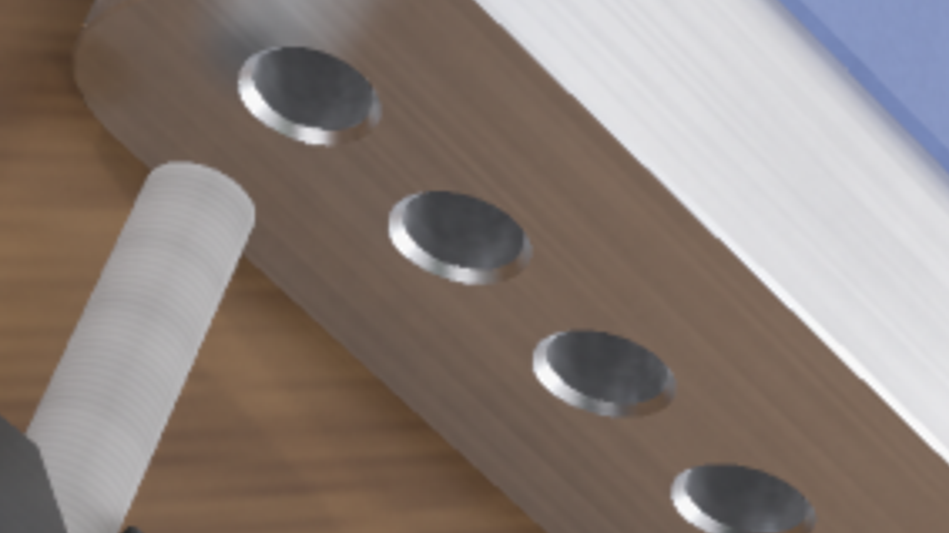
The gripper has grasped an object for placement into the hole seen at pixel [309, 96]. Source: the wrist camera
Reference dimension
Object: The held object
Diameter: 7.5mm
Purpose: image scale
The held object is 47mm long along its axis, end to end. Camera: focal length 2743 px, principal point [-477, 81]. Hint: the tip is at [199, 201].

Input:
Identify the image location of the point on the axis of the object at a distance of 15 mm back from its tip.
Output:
[121, 373]
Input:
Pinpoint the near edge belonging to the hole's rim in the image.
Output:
[324, 59]
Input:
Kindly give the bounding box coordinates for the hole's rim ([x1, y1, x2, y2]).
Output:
[249, 53, 370, 138]
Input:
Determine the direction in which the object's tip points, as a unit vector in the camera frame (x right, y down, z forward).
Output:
[0.46, -0.69, 0.55]
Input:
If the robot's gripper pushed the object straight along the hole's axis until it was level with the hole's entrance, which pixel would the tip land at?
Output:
[229, 129]
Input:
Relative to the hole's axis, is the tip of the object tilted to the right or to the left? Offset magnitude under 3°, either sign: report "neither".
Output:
neither
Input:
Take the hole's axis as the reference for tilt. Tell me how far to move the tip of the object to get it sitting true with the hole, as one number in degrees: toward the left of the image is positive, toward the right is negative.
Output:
2°
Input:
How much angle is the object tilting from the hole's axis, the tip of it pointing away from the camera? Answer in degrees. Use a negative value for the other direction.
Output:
1
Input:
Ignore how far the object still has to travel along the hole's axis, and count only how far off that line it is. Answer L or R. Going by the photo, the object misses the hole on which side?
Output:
L
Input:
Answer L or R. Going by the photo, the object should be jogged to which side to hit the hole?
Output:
R
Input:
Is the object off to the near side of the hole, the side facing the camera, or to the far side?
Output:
far
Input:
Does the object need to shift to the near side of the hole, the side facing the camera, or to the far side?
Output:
near
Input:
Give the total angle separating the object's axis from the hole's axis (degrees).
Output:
2
